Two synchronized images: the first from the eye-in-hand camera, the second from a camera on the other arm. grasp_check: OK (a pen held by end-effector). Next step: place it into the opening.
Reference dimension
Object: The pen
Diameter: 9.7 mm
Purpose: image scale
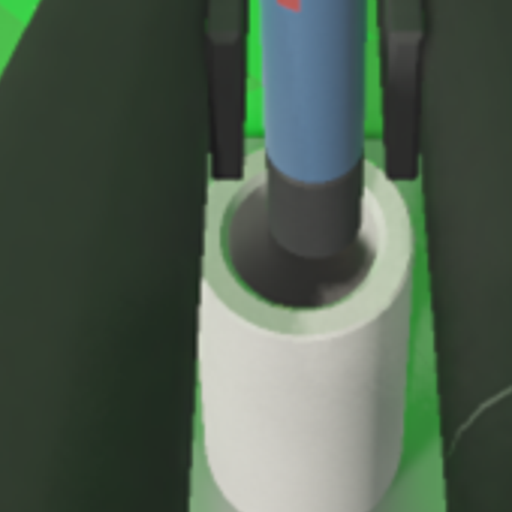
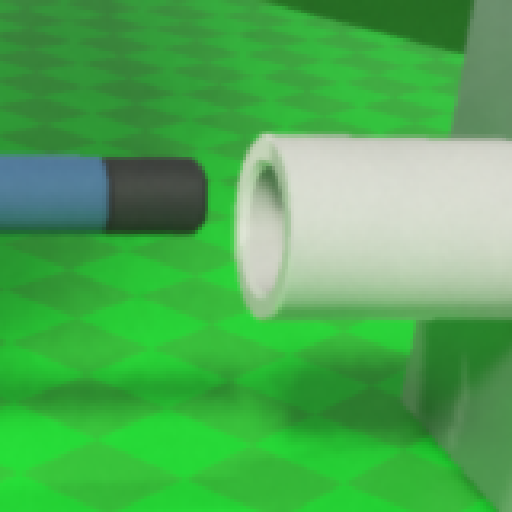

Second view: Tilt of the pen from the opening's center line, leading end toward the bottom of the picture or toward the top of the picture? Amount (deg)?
0 degrees
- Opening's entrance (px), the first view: x=303, y=234
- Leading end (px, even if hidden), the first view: x=315, y=220
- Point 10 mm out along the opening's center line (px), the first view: x=303, y=179
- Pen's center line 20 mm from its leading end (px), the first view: x=314, y=99
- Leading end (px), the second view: x=199, y=196
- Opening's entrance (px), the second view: x=261, y=229
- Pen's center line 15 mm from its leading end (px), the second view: x=89, y=196
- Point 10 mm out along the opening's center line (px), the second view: x=190, y=229
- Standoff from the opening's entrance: 8.7 mm
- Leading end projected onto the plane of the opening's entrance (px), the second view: x=261, y=197
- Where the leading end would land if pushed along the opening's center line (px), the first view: x=315, y=267

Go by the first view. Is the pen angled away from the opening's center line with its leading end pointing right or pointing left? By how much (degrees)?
0 degrees
